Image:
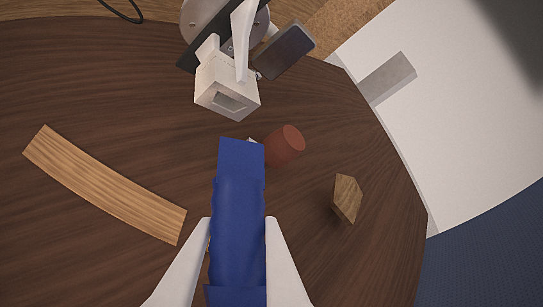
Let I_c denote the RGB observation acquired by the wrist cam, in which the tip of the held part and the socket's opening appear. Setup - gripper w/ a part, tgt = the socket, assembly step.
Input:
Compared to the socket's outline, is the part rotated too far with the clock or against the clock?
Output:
against

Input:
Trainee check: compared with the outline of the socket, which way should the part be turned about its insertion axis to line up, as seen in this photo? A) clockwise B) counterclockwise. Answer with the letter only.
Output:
A

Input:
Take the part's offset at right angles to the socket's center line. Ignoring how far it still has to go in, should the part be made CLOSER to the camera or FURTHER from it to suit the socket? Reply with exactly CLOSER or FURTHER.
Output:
FURTHER

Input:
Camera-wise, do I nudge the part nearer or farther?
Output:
farther

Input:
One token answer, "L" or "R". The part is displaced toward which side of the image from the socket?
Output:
R

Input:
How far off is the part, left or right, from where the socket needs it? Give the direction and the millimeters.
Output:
4.1 mm right

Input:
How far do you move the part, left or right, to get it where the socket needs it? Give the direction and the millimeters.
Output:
4.1 mm left

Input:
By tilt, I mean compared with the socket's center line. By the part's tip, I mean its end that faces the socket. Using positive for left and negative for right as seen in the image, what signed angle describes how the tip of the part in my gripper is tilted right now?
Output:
-8°

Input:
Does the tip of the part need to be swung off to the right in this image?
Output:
No.

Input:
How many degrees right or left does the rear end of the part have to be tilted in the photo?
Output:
8° right.
